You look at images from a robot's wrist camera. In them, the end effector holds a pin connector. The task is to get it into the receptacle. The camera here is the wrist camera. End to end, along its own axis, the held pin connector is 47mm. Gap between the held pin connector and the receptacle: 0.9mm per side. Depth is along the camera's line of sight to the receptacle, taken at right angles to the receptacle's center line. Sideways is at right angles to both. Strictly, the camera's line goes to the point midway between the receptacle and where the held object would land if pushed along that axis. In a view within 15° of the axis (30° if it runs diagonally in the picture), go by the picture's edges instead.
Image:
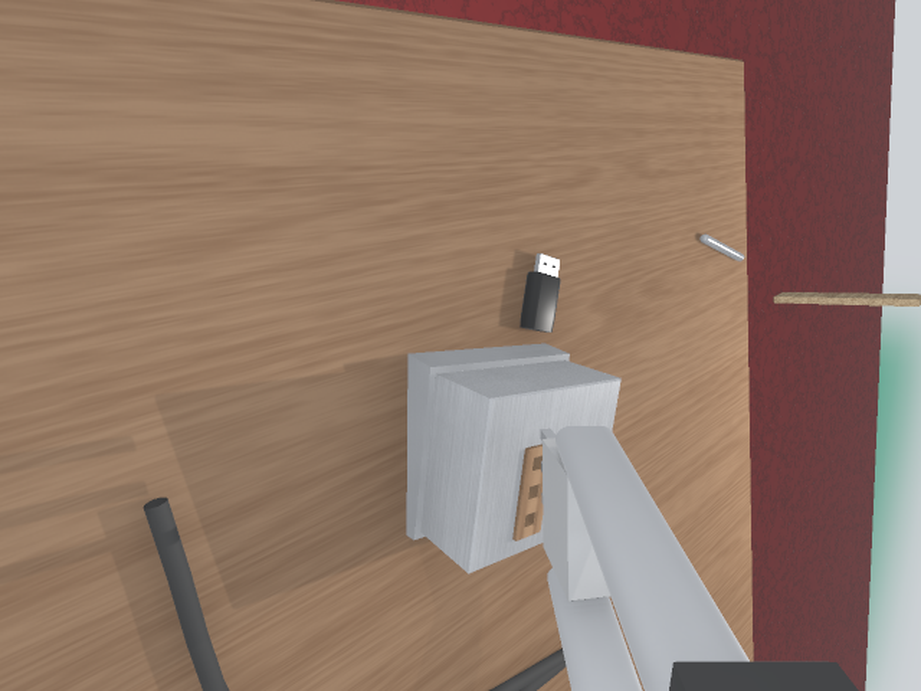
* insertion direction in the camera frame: [-0.62, -0.23, 0.75]
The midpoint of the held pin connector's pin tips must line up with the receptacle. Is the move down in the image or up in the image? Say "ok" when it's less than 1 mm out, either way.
down
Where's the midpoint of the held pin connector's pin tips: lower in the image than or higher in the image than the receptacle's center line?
higher
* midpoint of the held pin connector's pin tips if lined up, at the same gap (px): [557, 506]
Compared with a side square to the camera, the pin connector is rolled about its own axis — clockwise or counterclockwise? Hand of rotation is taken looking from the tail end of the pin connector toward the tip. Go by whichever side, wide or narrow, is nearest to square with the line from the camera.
clockwise
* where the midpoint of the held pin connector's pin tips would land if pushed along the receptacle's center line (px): [522, 453]
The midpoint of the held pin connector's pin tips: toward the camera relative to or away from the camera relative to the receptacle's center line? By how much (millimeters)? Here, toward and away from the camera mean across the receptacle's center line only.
toward, 17.9 mm
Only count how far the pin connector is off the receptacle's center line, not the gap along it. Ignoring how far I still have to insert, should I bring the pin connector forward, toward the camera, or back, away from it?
I should bring it back.
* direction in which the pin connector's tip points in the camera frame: [-0.11, -0.20, 0.97]
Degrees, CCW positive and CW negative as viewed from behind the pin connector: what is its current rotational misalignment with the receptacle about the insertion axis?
8°
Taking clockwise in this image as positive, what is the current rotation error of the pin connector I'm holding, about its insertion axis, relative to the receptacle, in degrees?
-8°
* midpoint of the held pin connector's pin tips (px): [546, 465]
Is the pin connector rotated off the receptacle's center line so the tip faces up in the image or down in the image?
up
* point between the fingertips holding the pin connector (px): [578, 509]
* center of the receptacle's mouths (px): [534, 492]
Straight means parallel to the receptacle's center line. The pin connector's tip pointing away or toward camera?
away
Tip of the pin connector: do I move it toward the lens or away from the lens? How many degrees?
Toward the lens, 29°
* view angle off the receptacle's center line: 55°
